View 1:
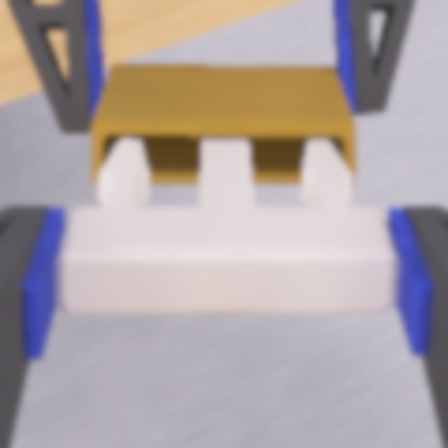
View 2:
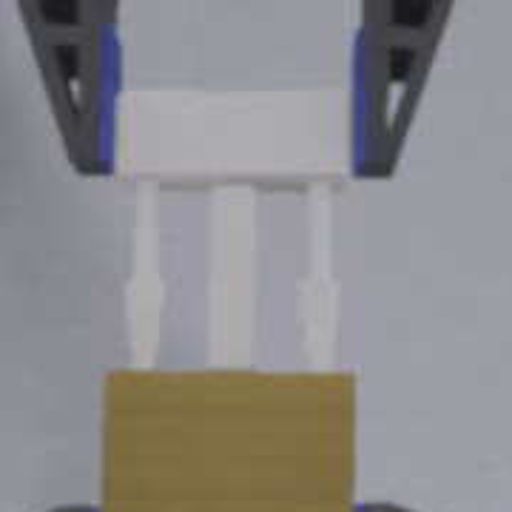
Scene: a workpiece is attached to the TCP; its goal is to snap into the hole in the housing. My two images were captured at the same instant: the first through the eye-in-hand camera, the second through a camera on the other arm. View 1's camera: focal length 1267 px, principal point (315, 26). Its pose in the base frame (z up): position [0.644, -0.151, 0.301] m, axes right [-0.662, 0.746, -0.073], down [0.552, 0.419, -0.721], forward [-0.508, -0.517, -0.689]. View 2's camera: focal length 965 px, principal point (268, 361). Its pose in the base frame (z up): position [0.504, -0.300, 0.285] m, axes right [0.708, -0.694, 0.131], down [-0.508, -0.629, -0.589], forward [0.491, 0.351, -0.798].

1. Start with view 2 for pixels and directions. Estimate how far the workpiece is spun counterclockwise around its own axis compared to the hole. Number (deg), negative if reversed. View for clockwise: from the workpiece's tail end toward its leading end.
0
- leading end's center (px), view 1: (224, 155)
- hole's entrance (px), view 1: (224, 154)
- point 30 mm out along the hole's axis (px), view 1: (225, 236)
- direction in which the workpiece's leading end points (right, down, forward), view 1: [-0.08, -0.22, 0.97]
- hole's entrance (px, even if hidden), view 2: (231, 374)
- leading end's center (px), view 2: (231, 372)
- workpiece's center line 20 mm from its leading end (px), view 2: (232, 244)
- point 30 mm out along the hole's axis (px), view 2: (235, 183)
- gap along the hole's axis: 0.2 mm
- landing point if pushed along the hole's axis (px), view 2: (231, 374)
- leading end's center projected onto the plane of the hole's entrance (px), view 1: (224, 154)
